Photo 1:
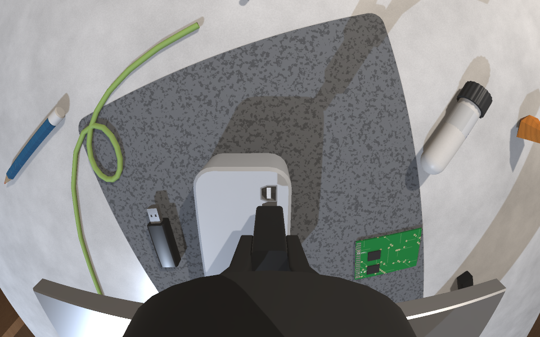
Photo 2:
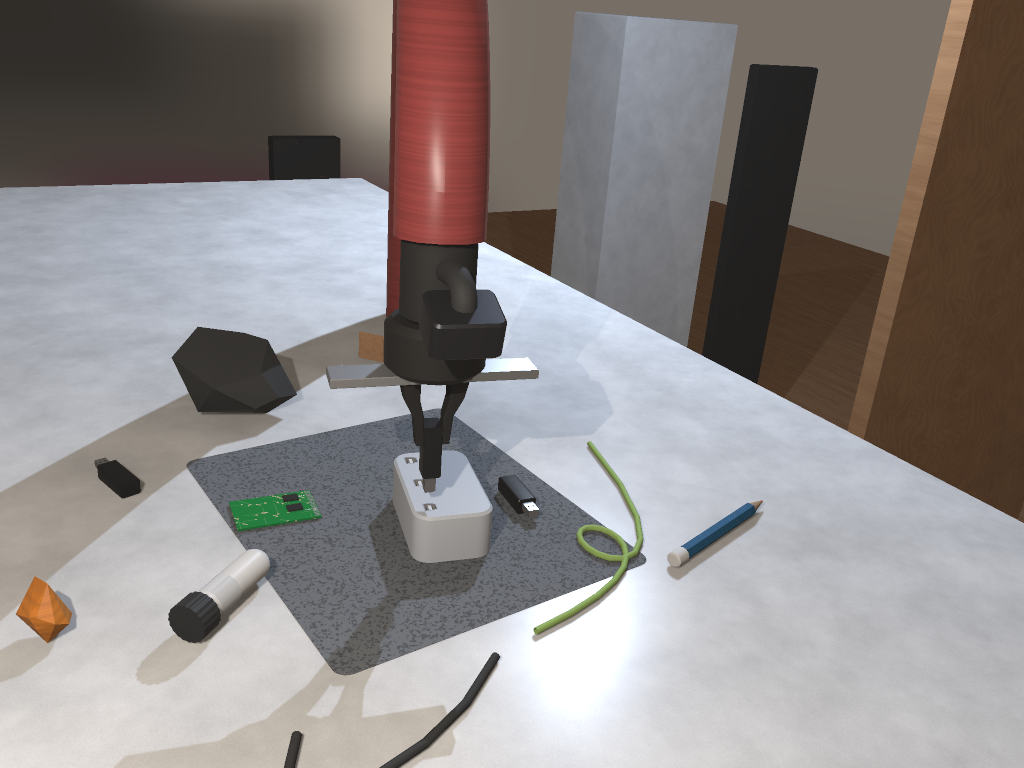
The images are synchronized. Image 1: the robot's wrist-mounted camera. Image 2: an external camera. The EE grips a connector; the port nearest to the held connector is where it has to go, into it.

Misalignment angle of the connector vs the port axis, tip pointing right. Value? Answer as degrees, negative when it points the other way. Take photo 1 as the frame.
0

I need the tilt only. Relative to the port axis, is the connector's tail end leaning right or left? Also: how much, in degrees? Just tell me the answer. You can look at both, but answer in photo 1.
0°

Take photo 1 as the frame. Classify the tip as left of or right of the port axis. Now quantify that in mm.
0 mm

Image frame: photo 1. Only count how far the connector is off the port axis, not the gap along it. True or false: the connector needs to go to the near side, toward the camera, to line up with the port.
True

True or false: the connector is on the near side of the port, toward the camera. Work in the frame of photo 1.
False

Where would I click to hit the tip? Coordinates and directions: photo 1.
(269, 208)

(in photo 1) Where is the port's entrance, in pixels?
(268, 193)

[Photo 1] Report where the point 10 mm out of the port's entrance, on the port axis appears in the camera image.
(268, 201)

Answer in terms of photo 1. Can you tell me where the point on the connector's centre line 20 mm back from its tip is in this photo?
(269, 227)

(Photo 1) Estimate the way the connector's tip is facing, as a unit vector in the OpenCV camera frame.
[0.00, -0.27, 0.96]

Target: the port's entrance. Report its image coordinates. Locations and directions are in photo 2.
(430, 506)

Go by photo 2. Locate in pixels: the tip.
(429, 489)

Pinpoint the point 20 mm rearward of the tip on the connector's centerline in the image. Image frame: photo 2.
(430, 462)

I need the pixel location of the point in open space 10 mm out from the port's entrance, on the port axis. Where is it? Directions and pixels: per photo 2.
(430, 493)

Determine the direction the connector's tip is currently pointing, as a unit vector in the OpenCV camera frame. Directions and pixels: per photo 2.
[-0.08, 0.92, 0.39]

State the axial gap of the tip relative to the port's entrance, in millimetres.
11

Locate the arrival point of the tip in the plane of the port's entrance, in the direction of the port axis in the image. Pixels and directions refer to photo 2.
(428, 503)

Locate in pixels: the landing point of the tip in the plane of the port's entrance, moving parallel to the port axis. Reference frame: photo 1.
(269, 200)
